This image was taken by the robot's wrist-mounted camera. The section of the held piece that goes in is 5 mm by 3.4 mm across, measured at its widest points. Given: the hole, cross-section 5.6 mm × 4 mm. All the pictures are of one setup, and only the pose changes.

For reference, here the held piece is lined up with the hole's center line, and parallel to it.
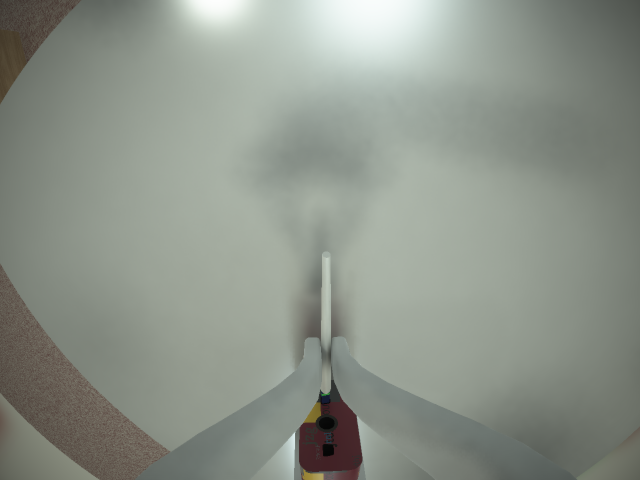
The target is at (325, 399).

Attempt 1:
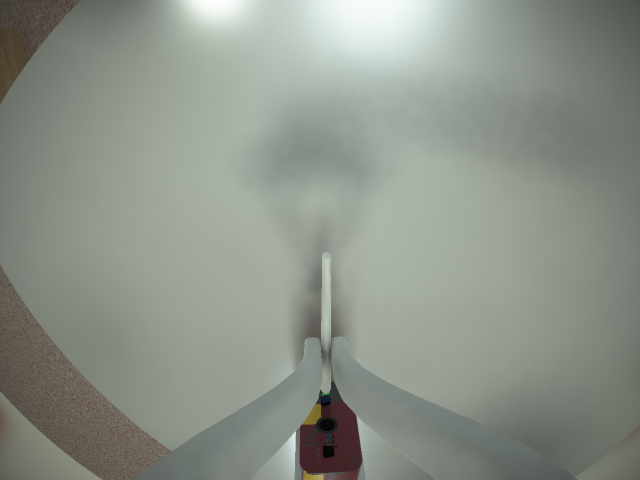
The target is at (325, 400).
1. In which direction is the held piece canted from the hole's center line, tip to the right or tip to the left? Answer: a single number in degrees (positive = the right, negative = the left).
0
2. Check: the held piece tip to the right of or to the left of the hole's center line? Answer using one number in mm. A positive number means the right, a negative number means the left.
-0.1
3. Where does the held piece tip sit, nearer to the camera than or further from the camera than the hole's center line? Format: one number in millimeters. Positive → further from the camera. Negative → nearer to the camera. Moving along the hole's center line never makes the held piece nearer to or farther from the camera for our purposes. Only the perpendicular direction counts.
0.2
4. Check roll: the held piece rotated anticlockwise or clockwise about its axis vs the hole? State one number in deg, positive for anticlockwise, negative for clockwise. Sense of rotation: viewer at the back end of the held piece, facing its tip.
0
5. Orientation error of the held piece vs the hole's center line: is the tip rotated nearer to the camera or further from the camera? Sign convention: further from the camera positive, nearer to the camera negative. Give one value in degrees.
0

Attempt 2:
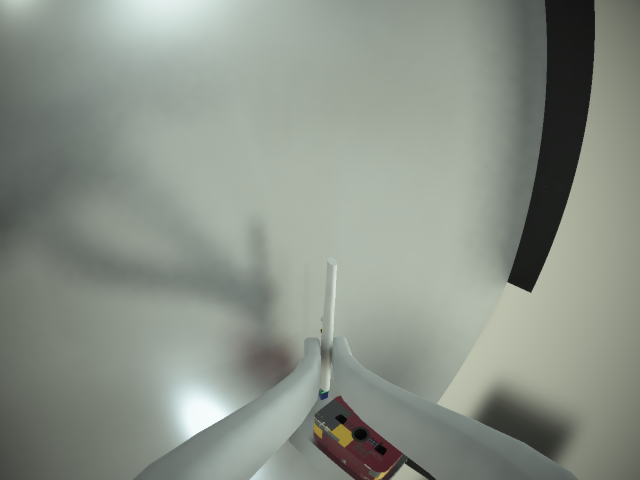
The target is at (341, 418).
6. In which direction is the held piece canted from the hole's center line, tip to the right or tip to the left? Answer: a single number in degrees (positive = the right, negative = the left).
0
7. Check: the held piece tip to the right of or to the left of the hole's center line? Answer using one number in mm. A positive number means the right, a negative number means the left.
-9.6
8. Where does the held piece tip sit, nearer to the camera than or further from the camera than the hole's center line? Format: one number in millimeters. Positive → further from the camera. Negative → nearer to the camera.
-1.8
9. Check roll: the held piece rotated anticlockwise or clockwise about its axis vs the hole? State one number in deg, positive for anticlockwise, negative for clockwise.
-26
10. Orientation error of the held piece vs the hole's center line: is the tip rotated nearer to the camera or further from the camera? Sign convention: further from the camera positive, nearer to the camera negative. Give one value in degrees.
0

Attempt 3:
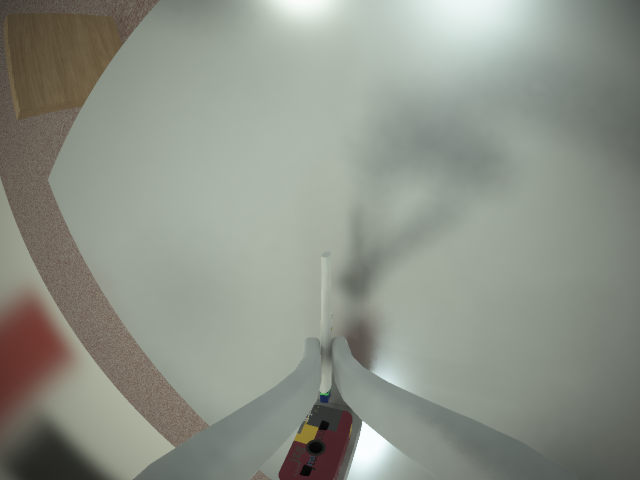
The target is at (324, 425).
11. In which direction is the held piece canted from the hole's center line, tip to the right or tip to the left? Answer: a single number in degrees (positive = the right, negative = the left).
-1
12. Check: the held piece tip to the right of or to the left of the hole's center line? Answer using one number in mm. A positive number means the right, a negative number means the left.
0.7
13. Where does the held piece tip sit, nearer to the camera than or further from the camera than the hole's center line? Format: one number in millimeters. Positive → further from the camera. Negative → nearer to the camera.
1.6
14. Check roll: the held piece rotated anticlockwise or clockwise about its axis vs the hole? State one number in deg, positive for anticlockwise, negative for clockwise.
0
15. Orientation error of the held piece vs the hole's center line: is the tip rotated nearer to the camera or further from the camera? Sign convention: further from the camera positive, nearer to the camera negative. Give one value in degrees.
-3

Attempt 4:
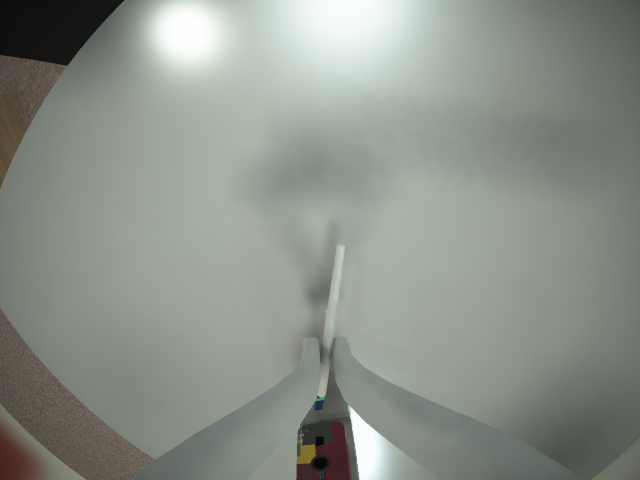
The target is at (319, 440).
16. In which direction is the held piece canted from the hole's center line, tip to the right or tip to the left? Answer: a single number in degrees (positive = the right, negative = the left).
-17
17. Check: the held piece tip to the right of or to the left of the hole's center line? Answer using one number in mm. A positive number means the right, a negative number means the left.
3.6
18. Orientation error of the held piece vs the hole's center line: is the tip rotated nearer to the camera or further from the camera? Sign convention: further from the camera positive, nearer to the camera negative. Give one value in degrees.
-5

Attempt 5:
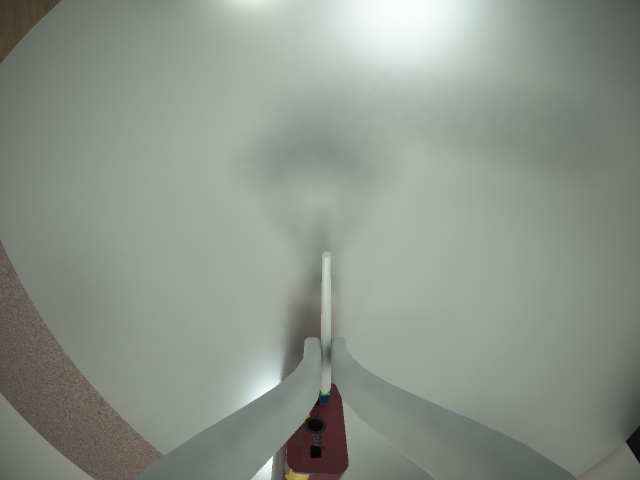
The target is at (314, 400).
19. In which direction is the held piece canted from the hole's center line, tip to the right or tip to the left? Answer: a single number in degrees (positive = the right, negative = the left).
11
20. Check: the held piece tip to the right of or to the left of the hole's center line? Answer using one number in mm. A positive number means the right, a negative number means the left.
4.0
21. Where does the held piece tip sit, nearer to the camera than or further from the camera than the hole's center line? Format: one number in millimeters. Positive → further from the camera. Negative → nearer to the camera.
1.2
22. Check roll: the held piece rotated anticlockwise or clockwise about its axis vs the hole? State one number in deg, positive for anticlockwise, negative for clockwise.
-9

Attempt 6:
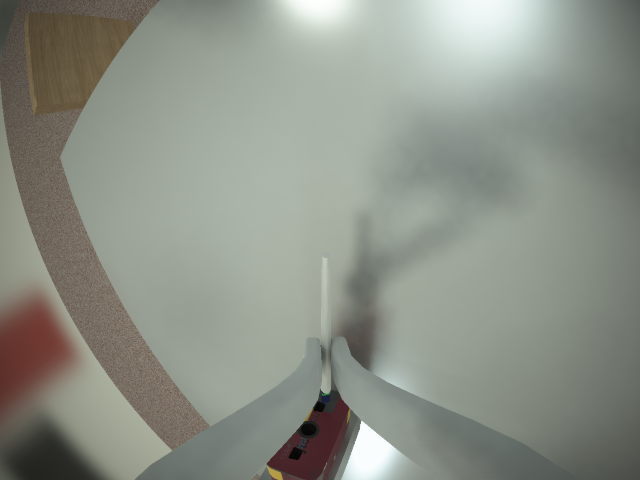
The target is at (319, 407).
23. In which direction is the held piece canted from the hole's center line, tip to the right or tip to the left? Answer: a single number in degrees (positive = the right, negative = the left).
0
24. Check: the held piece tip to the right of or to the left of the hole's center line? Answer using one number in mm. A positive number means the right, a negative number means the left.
2.4
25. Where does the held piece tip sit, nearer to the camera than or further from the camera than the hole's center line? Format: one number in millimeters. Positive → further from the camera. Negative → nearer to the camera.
1.6
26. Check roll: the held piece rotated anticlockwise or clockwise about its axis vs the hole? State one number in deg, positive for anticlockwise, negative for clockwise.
26
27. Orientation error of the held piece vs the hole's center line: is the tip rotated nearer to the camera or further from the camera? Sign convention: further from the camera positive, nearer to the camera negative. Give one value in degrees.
0

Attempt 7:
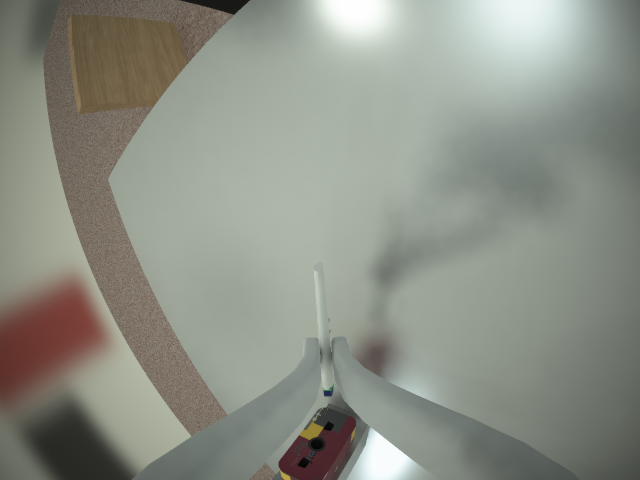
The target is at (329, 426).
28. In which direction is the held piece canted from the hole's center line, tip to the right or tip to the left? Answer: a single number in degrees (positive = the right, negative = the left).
3
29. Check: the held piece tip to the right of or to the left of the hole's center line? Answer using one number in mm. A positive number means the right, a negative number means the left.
-0.5
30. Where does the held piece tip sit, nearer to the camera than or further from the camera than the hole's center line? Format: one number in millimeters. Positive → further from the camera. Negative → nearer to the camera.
-2.9
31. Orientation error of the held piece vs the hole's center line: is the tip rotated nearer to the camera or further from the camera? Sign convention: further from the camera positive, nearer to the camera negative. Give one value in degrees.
8
